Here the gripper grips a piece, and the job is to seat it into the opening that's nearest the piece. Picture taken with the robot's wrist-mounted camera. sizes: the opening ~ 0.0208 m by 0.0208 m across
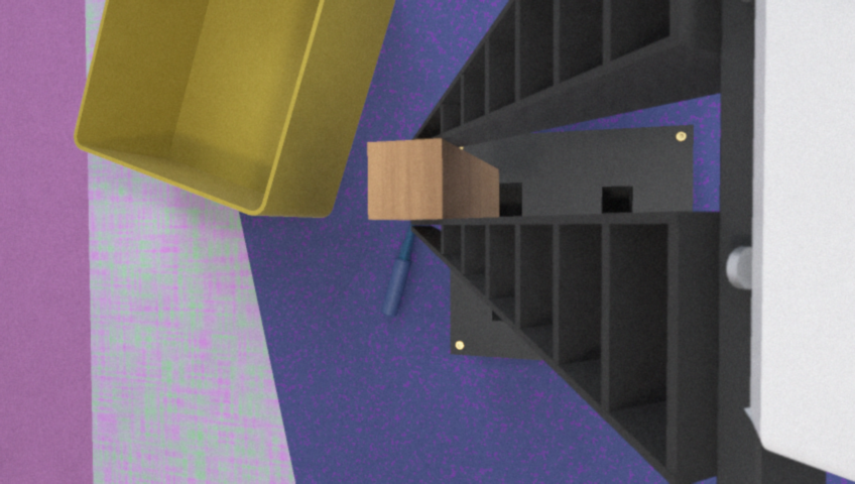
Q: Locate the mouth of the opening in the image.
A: [502, 202]
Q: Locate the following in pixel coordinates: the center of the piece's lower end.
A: [473, 195]
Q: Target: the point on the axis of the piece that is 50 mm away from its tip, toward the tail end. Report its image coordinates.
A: [439, 188]
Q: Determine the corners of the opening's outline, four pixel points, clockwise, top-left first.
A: [482, 183], [522, 182], [522, 222], [482, 222]
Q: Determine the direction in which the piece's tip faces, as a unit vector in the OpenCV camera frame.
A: [0.30, -0.03, 0.95]
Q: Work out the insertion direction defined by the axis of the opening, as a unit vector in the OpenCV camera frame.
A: [0.30, -0.03, 0.96]
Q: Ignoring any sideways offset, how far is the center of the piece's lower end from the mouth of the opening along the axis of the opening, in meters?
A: Hard to tell when looking along the axis: probably 0.0580 to 0.0880 m. A side view would settle it.
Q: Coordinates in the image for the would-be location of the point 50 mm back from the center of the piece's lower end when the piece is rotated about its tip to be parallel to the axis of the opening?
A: [439, 187]
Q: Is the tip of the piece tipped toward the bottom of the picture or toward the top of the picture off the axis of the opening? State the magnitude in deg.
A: 0 degrees
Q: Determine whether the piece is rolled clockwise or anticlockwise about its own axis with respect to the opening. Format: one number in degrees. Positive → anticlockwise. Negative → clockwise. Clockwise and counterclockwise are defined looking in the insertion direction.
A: 0
